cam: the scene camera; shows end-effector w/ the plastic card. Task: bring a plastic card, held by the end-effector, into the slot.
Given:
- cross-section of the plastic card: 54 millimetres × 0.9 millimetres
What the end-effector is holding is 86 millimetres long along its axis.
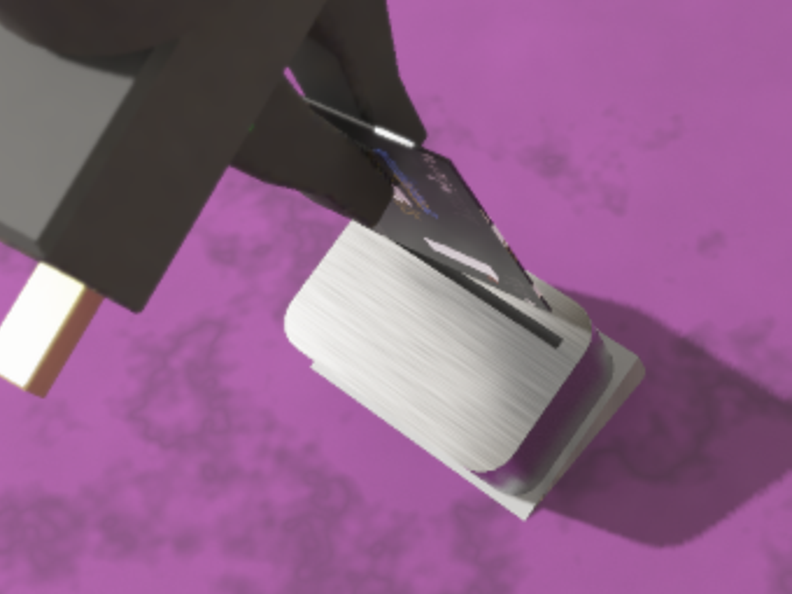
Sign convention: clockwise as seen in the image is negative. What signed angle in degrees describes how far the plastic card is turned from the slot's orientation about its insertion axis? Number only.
7
